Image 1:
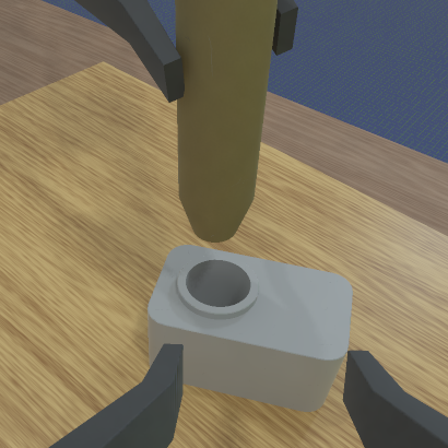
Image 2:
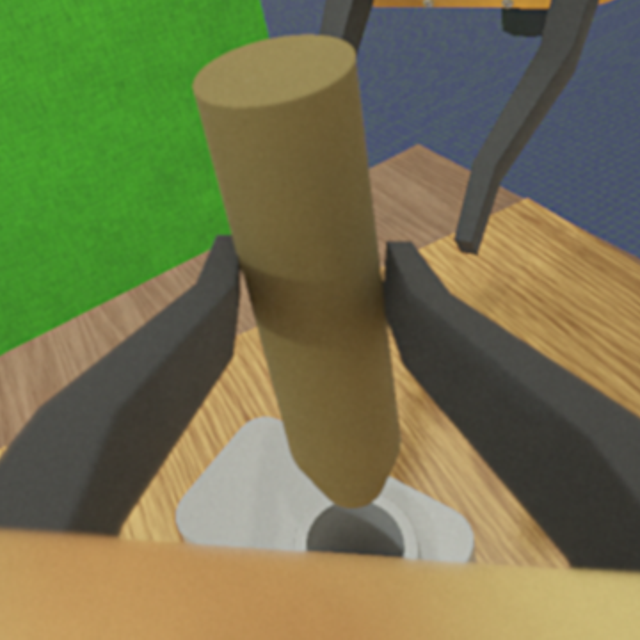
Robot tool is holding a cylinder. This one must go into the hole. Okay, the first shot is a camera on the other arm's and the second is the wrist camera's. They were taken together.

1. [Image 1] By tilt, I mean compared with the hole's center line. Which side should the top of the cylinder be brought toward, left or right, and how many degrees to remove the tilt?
Right, 2°
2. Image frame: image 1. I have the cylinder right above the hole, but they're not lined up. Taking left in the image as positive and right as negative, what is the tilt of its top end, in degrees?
2°
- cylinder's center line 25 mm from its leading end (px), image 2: [341, 425]
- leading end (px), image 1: [214, 227]
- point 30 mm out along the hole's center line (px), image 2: [338, 493]
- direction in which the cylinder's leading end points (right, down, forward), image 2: [0.23, 0.81, 0.54]
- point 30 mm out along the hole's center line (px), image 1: [223, 237]
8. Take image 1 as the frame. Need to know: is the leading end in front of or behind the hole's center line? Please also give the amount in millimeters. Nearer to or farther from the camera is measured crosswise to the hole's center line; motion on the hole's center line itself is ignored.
2 mm in front
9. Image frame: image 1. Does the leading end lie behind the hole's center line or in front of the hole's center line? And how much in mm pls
2 mm in front
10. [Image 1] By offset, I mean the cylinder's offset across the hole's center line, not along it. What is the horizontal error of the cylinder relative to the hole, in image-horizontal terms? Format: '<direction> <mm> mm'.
left 4 mm
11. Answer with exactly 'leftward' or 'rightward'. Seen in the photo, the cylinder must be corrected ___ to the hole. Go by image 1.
rightward
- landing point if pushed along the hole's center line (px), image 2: [369, 544]
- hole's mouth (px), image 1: [218, 282]
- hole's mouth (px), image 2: [354, 545]
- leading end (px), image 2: [351, 478]
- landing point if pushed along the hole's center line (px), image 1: [209, 284]
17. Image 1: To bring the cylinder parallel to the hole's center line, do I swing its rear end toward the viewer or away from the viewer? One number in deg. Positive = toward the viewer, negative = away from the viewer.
-1
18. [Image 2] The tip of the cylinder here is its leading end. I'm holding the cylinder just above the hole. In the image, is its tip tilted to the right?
No
